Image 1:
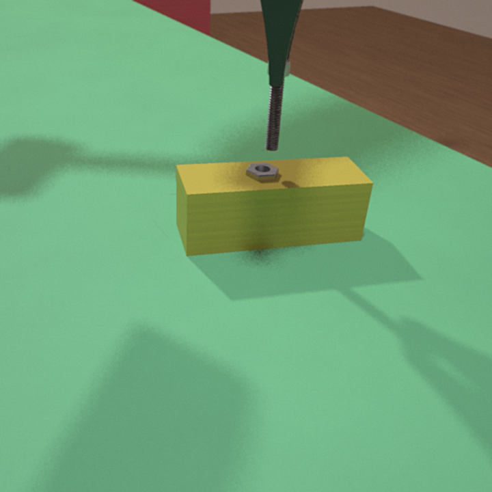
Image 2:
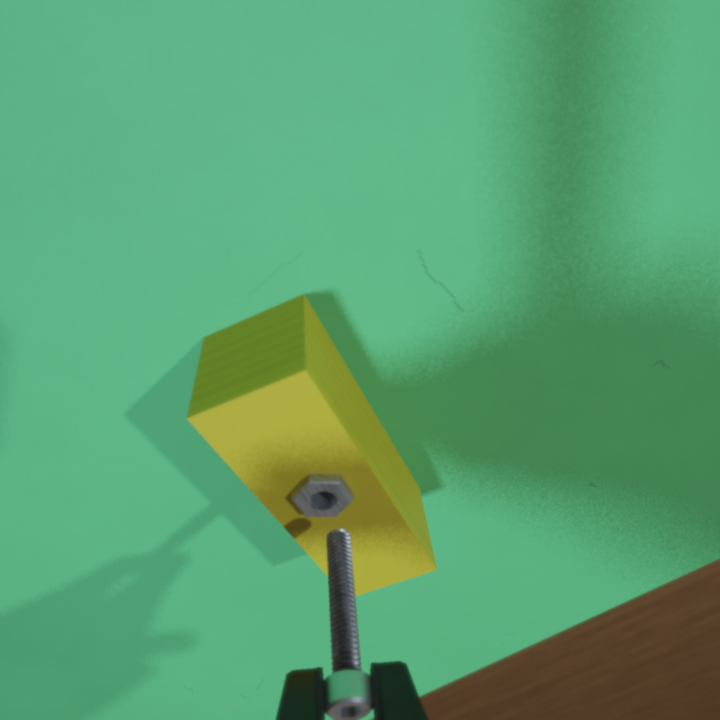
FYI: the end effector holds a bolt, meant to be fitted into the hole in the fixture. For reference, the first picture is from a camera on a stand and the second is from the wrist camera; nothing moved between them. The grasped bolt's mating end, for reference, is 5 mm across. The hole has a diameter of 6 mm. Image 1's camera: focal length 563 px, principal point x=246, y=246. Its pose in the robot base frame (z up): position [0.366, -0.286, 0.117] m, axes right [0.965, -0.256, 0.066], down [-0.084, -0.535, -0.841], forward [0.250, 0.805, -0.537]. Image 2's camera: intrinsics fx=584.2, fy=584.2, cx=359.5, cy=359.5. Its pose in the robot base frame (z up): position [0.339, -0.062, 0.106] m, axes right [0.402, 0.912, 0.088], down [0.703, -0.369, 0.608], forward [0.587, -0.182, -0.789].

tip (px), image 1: x=271, y=149
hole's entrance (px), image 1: x=262, y=168
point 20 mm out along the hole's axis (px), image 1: x=267, y=117
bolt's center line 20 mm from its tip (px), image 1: x=276, y=96
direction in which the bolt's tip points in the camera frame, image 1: [-0.06, 0.84, 0.54]
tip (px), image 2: x=338, y=535
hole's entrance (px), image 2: x=323, y=500
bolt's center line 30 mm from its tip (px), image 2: x=348, y=694
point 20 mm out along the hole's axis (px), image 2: x=327, y=589
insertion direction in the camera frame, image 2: [-0.09, -0.61, 0.79]
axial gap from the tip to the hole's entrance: 7.0 mm
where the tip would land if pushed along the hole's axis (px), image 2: x=336, y=507
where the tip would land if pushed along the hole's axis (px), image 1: x=269, y=166

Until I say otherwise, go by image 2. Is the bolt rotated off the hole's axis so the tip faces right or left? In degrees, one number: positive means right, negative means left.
0

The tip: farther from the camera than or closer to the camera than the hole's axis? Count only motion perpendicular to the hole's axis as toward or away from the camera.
farther

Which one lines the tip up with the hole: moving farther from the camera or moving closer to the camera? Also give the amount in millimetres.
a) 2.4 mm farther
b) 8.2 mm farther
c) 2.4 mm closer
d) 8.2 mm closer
c

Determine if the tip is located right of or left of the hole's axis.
right

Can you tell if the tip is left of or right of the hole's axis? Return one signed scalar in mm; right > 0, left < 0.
+2.7

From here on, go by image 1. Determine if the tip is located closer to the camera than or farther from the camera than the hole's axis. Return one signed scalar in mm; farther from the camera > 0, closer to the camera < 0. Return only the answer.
+2.5

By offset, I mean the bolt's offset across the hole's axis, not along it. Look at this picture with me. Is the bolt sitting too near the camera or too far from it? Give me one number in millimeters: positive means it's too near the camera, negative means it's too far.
-2.5 mm

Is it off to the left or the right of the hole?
right

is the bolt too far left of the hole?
no
